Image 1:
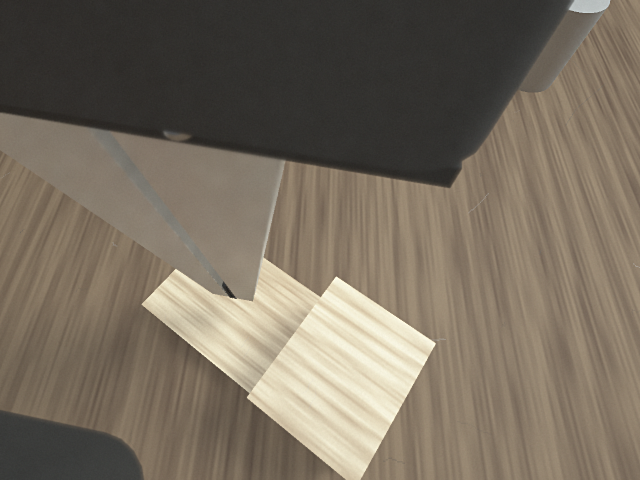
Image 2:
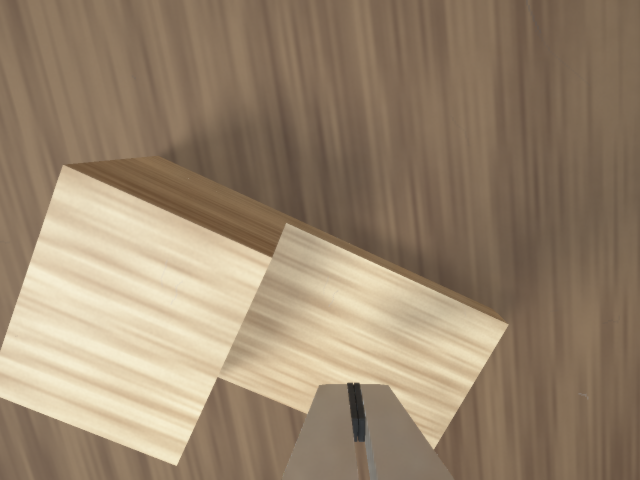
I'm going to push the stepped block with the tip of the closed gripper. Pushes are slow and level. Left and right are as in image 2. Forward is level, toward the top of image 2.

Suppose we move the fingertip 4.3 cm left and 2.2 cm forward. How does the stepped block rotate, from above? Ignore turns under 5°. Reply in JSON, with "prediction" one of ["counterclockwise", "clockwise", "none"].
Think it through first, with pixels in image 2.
The push goes from (353, 392) to (193, 320).
In image 2, it goes mostly left.
The center of mass is at (229, 305). Projected to the push's height, it's at (216, 330).
The push's line passes through the center of mass.
Pushing left, through the center of mass, slides it with almost no turn.
Answer: {"prediction": "none"}
